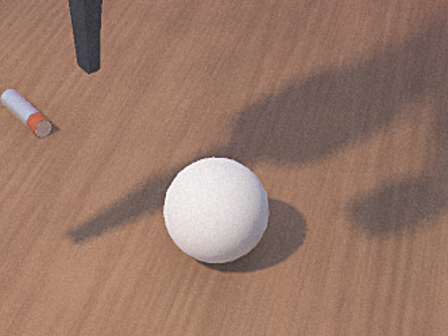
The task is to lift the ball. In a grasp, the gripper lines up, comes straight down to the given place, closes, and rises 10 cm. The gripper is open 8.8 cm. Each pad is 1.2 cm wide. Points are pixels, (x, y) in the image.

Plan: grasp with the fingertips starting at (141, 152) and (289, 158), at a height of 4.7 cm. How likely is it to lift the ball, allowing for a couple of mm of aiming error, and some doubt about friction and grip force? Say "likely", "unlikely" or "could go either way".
unlikely
